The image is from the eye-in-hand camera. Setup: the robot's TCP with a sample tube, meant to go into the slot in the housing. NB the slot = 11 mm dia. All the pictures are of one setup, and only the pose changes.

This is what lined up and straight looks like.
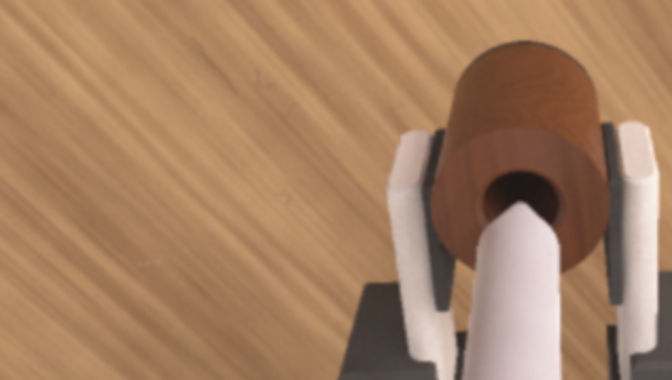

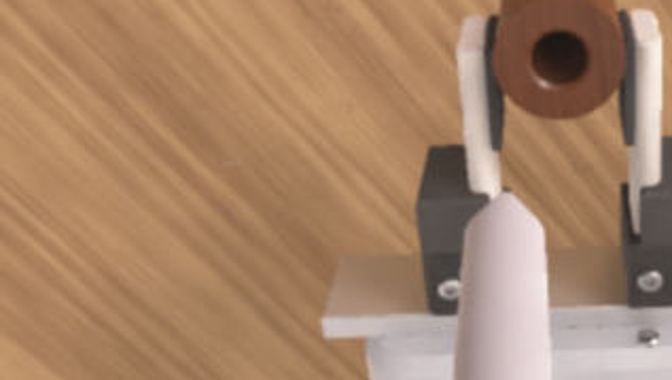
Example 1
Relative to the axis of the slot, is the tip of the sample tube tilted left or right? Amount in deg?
Left, 2°
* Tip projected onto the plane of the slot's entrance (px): [516, 61]

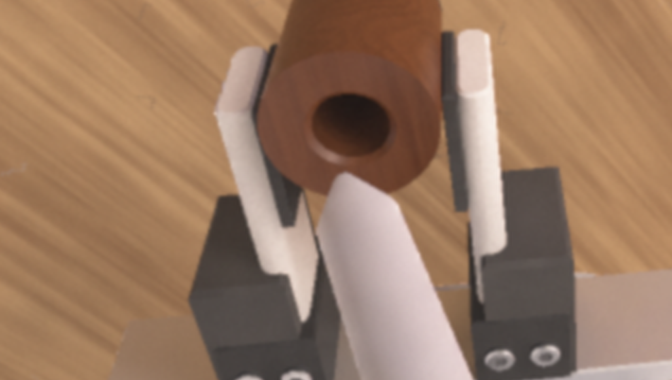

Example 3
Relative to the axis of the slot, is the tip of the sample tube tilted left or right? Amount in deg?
Left, 17°
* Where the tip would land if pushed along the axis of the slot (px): [350, 138]

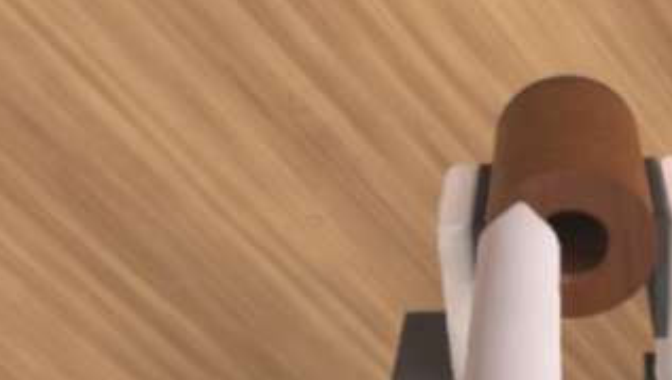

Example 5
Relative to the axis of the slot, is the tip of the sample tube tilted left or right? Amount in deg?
0°
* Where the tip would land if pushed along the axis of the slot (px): [520, 210]

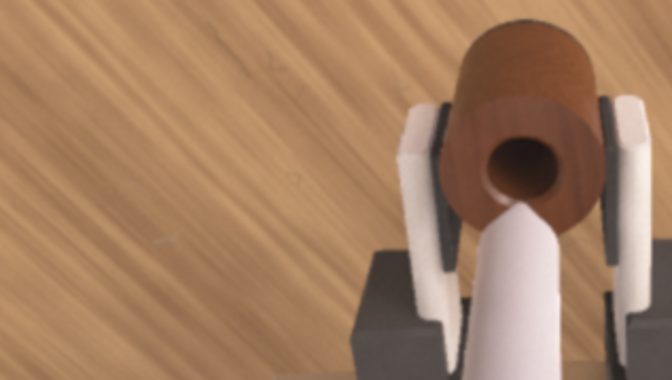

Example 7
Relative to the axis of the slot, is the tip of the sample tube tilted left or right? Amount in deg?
0°
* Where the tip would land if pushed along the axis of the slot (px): [522, 171]

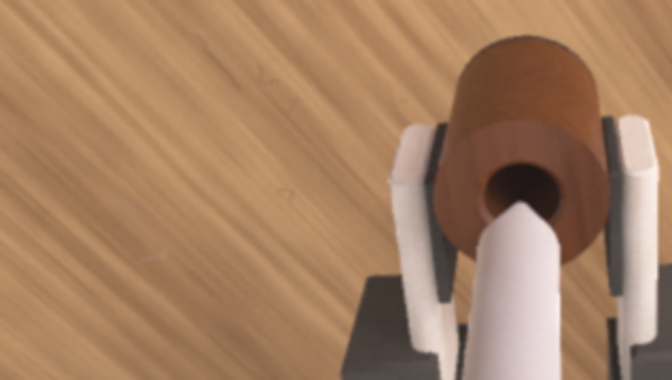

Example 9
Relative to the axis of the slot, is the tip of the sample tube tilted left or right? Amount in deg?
0°
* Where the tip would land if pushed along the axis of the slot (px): [520, 201]

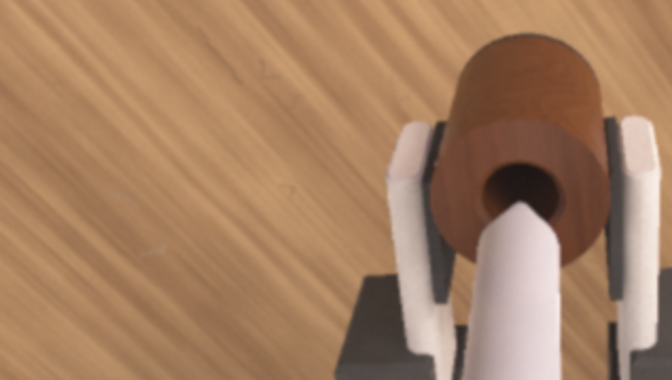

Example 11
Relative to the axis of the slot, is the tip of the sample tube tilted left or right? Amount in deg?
Left, 1°
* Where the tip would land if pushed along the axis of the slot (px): [520, 210]

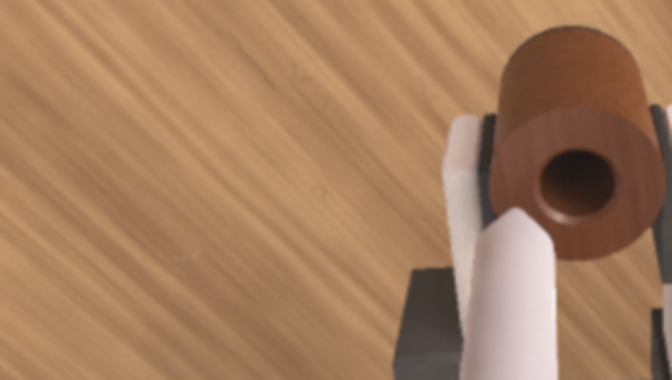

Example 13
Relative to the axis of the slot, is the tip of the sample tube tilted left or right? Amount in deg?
0°
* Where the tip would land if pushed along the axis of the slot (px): [516, 204]
